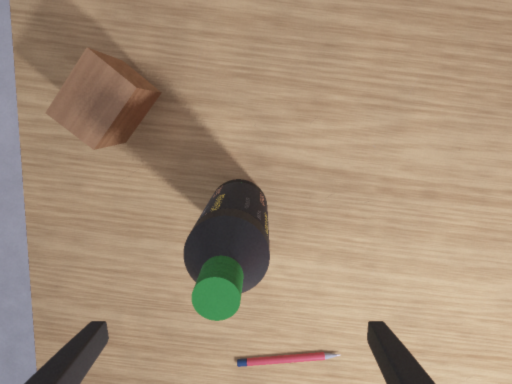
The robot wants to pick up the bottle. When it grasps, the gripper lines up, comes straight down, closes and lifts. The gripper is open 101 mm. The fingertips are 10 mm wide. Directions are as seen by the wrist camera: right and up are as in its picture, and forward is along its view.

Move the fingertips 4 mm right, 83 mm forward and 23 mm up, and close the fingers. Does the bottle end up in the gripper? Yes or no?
No

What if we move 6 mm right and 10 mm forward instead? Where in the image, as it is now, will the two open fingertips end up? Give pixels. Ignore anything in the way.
[133, 319] and [373, 319]

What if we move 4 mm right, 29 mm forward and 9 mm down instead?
[144, 323] and [353, 323]

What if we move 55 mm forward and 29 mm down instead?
[153, 338] and [332, 338]

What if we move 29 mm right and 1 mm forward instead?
[182, 329] and [441, 329]

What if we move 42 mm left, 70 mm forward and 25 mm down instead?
[92, 321] and [256, 321]

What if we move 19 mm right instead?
[155, 330] and [415, 330]

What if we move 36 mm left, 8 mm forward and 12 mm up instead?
[30, 291] and [272, 291]
